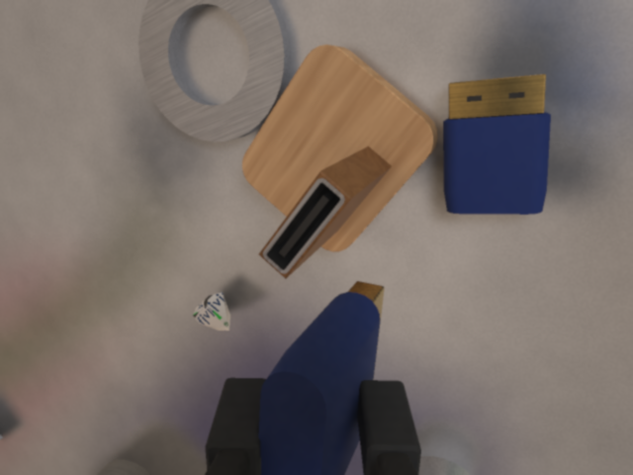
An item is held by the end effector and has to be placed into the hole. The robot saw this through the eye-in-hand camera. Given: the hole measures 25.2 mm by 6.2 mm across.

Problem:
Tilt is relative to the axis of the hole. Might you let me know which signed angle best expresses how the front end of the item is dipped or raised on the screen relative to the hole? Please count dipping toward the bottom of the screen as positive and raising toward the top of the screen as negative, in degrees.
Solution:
+4°

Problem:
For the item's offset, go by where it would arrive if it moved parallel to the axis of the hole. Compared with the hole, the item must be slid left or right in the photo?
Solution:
Left

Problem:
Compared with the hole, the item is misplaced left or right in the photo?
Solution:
Right

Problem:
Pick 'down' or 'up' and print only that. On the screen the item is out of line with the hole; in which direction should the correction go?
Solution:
up

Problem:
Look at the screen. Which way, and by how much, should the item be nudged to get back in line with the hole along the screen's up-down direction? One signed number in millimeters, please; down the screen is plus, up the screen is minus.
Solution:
-16.1 mm

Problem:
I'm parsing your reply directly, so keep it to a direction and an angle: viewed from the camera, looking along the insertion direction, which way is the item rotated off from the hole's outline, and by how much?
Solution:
counterclockwise 34°

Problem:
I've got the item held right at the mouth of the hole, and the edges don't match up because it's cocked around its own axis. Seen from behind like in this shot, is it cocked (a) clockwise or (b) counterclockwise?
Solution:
b
